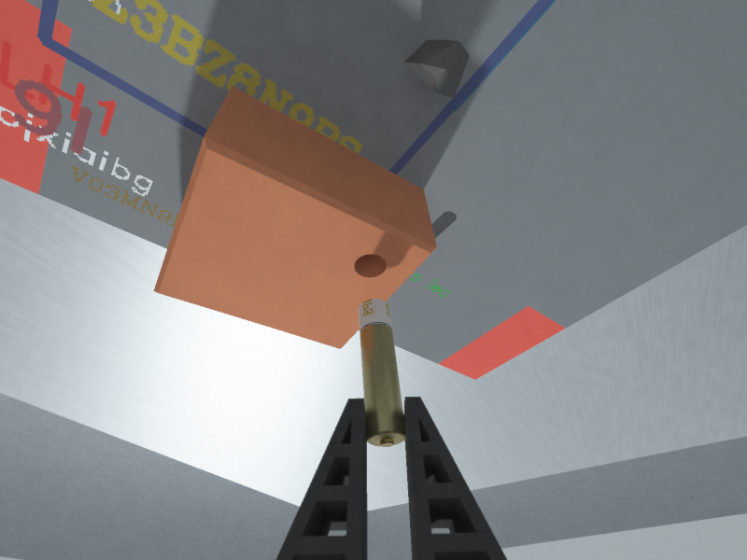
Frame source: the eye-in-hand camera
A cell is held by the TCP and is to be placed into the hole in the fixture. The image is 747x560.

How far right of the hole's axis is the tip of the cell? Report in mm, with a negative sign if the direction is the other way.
0.5
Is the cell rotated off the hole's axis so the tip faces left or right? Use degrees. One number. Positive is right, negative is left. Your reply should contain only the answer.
-2
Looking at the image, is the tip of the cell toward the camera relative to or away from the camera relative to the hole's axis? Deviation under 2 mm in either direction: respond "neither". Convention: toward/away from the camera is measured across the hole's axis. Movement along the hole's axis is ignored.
Away
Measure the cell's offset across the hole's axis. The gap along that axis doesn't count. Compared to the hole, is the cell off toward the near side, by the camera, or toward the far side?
Toward the far side, 9.3 mm.
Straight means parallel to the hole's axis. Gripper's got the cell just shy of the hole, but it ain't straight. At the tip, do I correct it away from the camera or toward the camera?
Away
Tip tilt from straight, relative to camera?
2° toward the camera.
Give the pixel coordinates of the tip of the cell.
[373, 307]
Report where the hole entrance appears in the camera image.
[370, 266]
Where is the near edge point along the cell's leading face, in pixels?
[373, 298]
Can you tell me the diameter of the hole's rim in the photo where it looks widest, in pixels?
32 px
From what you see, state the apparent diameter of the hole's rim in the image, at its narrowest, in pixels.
23 px
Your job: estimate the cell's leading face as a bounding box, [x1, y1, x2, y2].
[358, 298, 388, 316]
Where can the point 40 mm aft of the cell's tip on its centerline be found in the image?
[385, 425]
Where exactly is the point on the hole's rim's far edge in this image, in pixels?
[370, 277]
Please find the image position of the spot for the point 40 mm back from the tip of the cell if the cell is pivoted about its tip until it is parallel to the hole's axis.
[379, 423]
